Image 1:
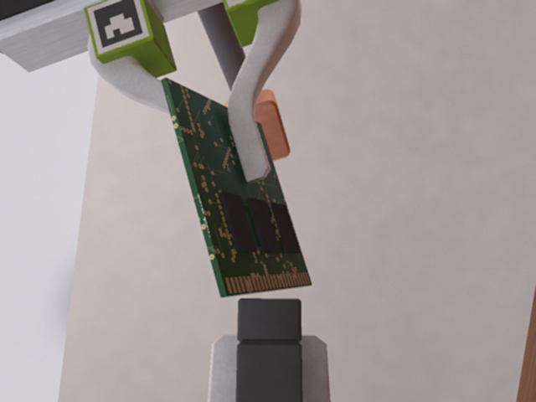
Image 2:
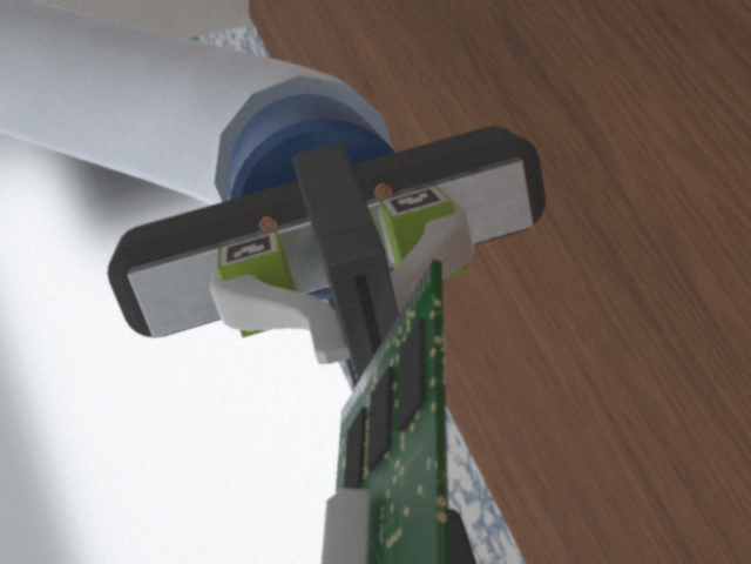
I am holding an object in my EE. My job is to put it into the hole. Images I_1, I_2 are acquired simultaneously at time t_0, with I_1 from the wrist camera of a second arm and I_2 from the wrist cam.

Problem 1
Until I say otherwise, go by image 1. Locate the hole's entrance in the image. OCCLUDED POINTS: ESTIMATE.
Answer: (269, 315)
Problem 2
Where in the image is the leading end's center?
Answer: (273, 290)
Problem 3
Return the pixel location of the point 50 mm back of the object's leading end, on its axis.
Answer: (221, 117)
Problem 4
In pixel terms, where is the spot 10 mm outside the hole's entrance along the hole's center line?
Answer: (269, 271)
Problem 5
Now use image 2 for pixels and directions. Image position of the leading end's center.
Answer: (385, 344)
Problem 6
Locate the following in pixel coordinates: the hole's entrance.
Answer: (380, 361)
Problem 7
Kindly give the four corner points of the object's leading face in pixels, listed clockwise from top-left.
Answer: (431, 260), (440, 262), (349, 409), (342, 408)
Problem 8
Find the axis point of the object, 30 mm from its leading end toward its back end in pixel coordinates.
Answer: (379, 497)
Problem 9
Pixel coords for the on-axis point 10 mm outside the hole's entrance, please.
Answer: (393, 399)
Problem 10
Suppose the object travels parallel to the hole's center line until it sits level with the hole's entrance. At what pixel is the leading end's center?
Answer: (375, 315)
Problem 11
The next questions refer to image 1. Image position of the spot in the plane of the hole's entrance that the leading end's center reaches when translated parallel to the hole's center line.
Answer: (273, 320)
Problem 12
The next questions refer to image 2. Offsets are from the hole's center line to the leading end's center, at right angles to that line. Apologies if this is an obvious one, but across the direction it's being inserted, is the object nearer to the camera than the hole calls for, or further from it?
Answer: nearer
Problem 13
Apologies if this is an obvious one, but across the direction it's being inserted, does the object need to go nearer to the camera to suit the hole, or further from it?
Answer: further
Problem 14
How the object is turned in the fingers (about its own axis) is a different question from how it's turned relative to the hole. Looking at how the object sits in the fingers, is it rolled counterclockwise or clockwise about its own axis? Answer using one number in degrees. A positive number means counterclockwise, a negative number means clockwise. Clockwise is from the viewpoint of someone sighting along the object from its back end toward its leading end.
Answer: -18.5
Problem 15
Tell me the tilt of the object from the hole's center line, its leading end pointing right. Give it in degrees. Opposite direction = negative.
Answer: +17.2
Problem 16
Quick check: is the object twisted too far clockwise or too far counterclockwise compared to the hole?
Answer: clockwise
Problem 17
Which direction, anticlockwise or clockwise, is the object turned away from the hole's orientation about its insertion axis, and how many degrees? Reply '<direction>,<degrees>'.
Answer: clockwise,27.7
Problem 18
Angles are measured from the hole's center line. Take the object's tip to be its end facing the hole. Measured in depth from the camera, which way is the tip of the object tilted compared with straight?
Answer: Toward the camera
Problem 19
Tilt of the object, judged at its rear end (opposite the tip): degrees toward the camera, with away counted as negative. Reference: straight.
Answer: -2.2°
